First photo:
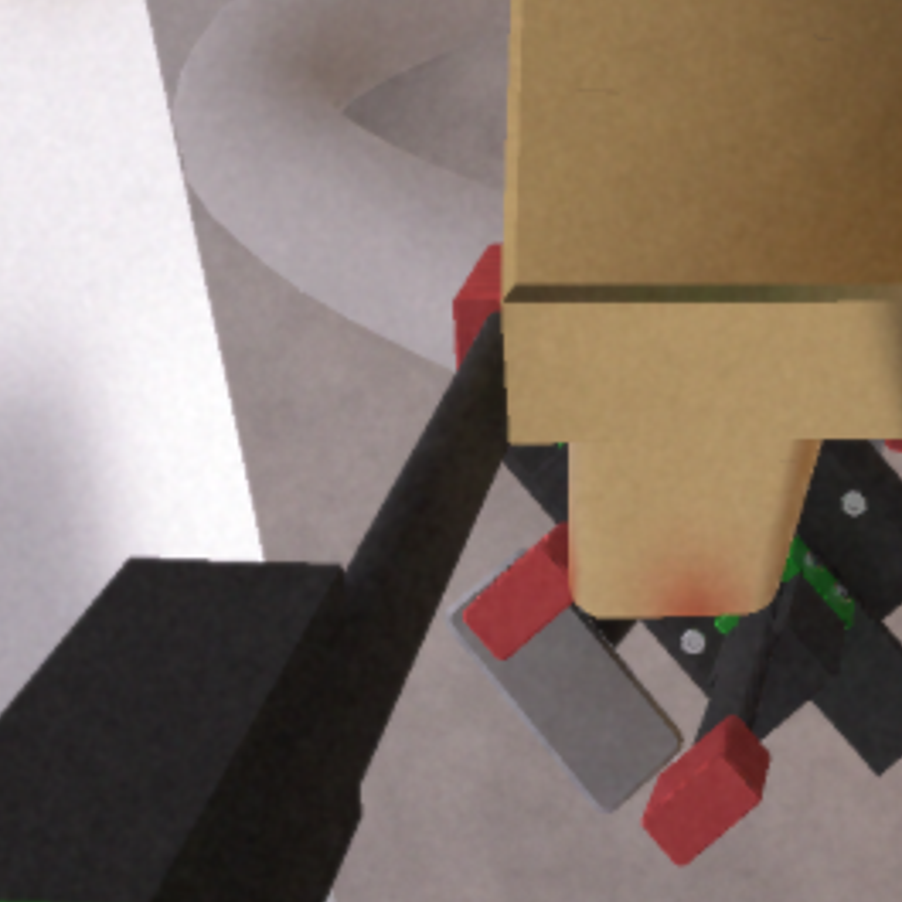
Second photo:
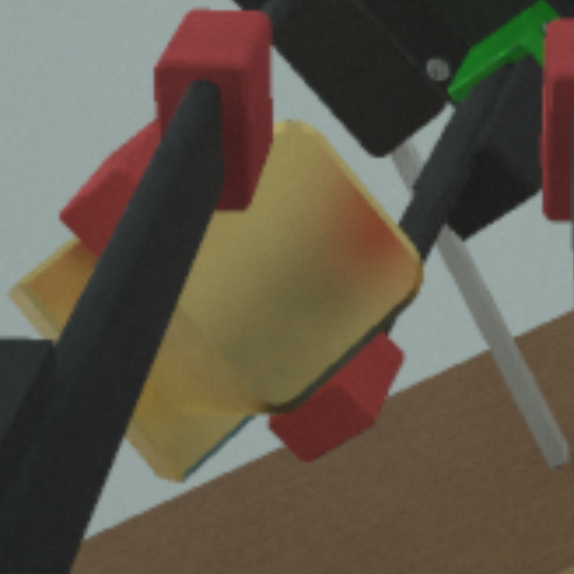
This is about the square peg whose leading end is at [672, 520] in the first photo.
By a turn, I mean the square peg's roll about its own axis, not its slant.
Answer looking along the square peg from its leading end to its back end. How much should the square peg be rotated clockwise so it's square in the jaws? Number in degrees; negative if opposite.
-6

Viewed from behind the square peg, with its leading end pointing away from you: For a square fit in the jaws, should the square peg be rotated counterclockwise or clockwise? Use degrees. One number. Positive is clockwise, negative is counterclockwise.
+6

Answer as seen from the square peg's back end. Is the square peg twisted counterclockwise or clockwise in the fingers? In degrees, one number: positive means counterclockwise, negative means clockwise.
+6
